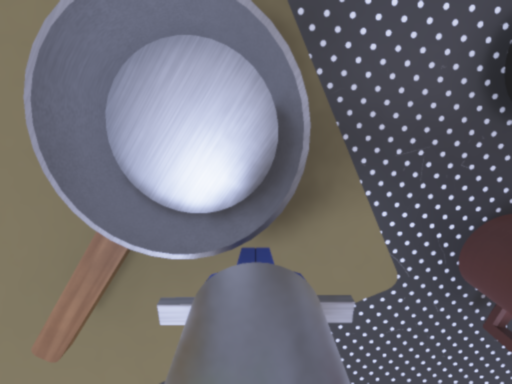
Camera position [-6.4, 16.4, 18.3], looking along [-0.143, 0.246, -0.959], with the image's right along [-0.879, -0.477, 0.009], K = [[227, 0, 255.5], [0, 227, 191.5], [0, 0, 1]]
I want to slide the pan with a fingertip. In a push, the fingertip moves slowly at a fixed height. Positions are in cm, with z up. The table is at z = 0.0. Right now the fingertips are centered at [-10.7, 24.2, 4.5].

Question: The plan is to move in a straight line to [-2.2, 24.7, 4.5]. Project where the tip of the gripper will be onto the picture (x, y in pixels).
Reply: [135, 209]

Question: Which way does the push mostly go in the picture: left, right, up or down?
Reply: left

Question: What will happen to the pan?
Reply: It slides, and turns clockwise by about 35° (seen from above).

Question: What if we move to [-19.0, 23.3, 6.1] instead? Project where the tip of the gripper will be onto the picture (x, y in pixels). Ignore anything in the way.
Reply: [370, 313]

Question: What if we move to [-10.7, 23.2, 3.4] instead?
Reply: [261, 239]

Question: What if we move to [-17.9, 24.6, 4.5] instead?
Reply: [336, 301]
